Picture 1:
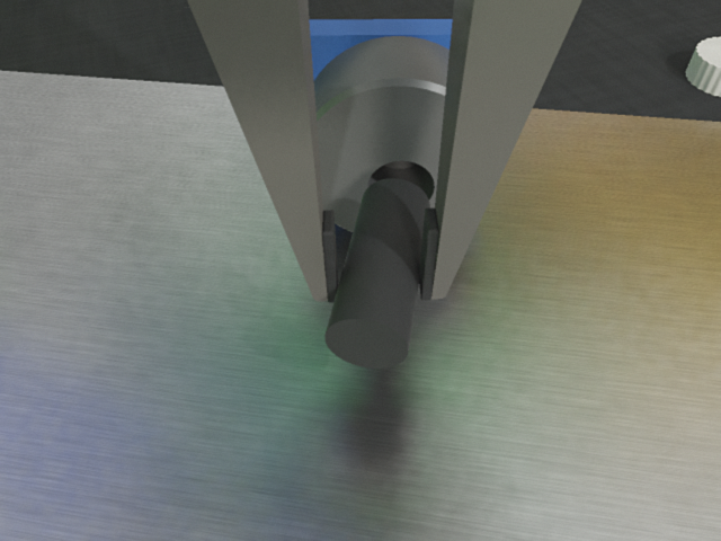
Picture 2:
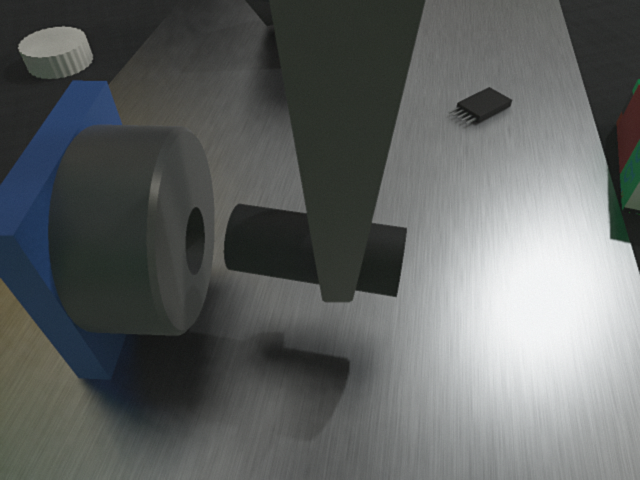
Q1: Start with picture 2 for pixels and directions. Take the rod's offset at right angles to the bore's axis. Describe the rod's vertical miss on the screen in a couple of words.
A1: Too far up
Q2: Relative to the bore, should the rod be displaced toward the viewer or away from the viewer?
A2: Away from the viewer
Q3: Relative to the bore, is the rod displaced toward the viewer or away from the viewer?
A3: Toward the viewer
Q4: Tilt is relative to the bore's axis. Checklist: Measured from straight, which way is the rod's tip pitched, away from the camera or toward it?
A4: The tip is pitched 5° away from the camera.
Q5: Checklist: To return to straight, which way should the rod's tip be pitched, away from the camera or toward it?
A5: The tip should be pitched 5° toward the camera.
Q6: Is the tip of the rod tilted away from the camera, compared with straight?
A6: Yes
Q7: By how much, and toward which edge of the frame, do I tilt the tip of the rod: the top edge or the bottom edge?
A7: 7° toward the bottom edge
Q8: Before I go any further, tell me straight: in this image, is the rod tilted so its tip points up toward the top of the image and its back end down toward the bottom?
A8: Yes
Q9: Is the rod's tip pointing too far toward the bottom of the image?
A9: No
